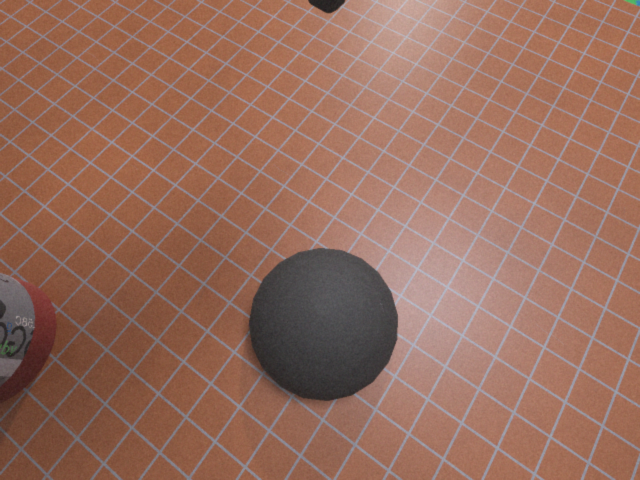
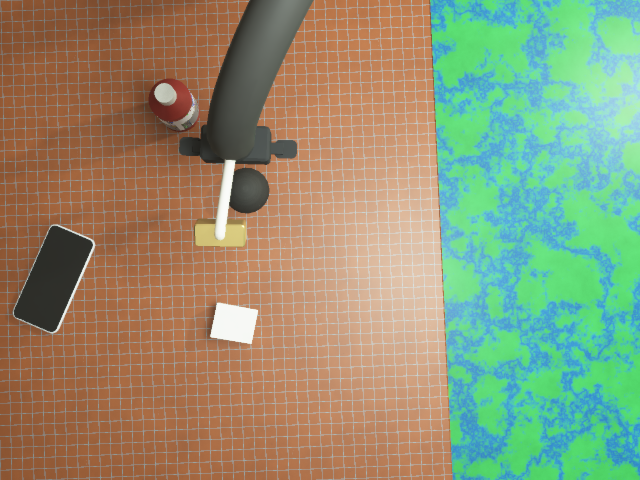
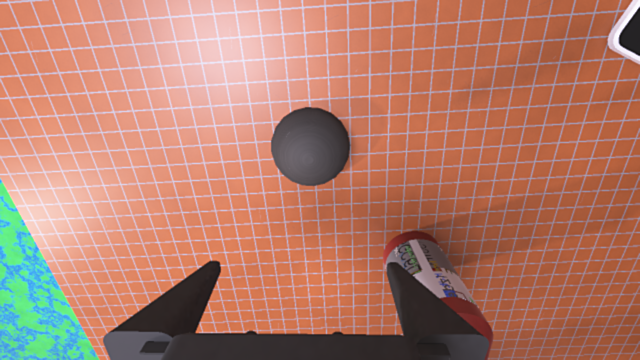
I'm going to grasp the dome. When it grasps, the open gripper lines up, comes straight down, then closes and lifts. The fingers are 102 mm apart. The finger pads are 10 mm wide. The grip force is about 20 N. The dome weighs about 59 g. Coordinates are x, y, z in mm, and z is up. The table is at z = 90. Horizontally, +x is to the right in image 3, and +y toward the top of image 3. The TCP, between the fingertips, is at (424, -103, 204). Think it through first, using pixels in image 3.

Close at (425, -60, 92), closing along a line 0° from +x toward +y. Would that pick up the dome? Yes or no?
Open fingertips: (254, 145) and (366, 146)
Their height above the table: 2 mm
Way in: clear.
The fingers overlap it by 34 mm from their tips.
Width at the pads: 71 mm
Once gripped, the pads press on it about 5° from head-on.
Weight: about 59 g
Center of mass: (310, 151), 2 mm horizontally from the middle of where it's gripped
The pads can hold that.
Answer: Yes
